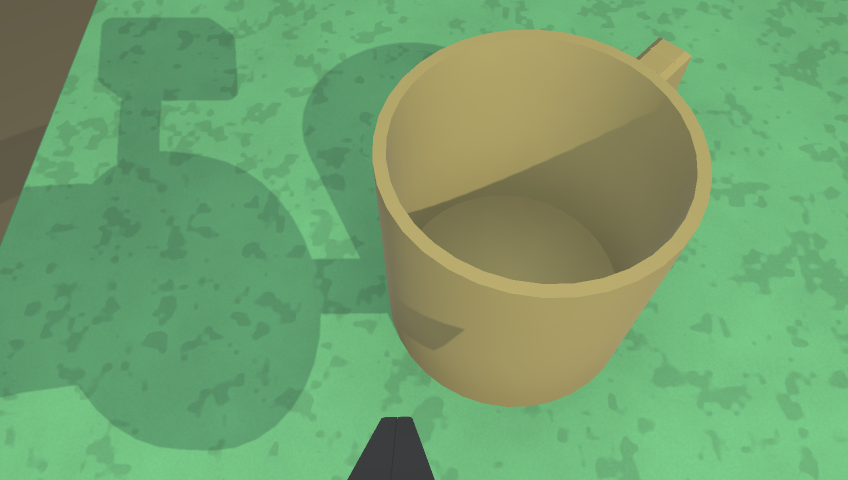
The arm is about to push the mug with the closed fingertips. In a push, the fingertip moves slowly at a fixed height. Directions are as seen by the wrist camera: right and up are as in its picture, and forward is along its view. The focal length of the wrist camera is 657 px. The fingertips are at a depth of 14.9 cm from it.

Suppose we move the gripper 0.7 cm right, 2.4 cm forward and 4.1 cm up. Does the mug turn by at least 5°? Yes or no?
Yes
